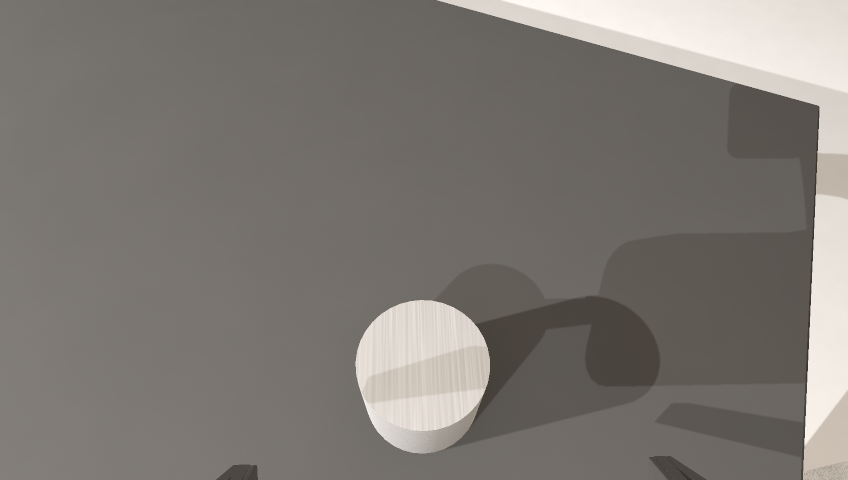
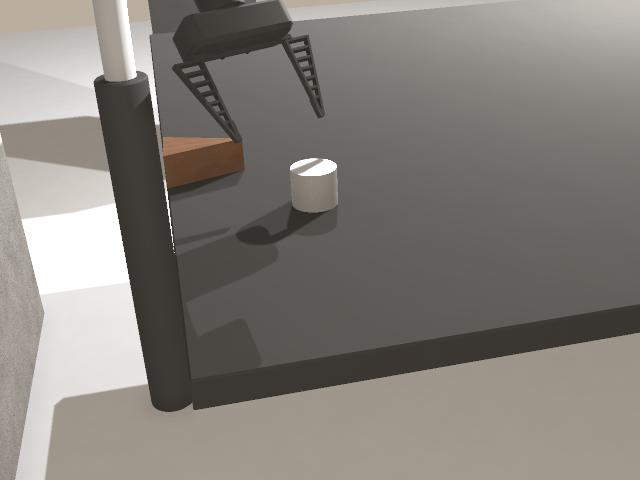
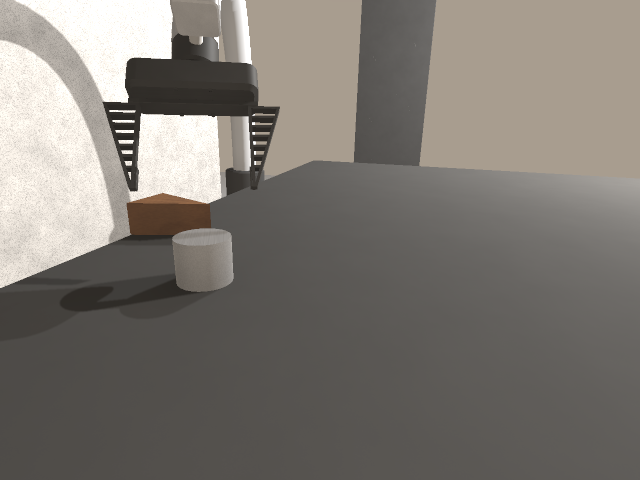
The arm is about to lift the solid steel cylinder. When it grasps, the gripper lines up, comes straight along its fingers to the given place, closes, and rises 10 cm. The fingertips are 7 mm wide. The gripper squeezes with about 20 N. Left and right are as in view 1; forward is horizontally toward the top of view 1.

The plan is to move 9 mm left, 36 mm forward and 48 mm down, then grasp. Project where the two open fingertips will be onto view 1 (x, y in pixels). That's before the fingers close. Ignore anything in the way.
(286, 392) and (556, 388)

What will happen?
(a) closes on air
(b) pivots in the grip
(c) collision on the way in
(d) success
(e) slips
d
